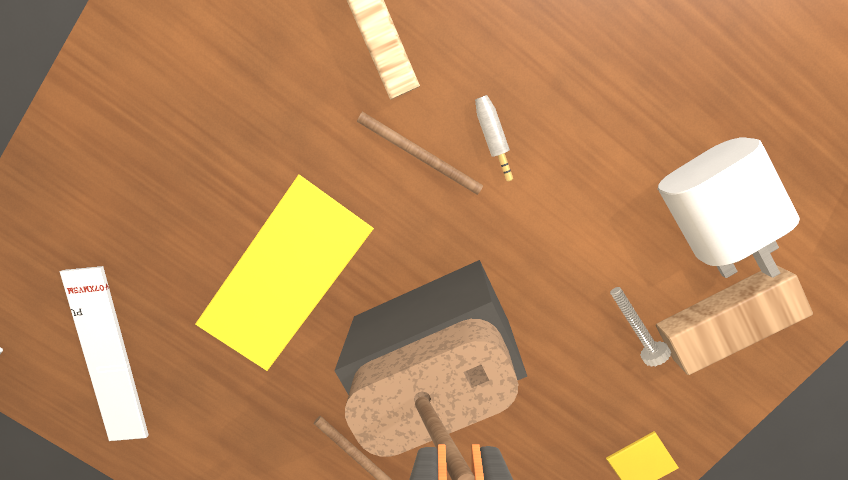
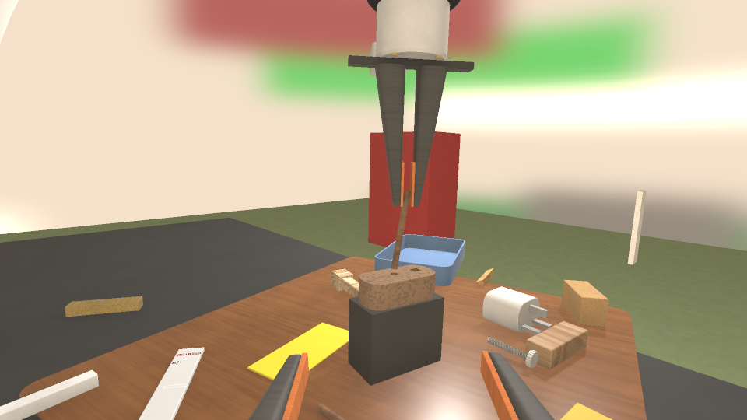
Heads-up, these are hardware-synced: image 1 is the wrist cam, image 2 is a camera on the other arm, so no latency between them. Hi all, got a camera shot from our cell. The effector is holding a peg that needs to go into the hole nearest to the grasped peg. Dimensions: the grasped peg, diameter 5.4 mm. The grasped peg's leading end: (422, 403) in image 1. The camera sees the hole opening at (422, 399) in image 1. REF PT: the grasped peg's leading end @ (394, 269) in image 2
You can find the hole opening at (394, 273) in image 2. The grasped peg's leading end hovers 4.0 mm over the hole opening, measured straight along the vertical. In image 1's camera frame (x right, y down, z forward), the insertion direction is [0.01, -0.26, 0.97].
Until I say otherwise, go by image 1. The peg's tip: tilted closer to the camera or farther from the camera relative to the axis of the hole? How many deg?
Farther, 15°
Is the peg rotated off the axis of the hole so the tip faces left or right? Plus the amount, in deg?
Left, 10°
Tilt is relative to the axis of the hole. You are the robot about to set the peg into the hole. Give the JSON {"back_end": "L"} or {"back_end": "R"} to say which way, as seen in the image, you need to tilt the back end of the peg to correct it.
{"back_end": "L"}
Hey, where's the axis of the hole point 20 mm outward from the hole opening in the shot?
(421, 430)
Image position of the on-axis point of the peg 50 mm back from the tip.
(451, 457)
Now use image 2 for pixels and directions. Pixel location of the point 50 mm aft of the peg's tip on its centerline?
(404, 210)
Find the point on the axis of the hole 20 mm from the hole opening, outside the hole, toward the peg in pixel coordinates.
(394, 250)
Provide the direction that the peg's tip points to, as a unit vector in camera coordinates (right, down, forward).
[-0.18, 0.98, -0.12]
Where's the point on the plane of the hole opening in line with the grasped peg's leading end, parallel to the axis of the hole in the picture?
(393, 273)
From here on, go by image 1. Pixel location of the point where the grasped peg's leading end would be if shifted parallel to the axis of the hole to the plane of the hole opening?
(422, 398)
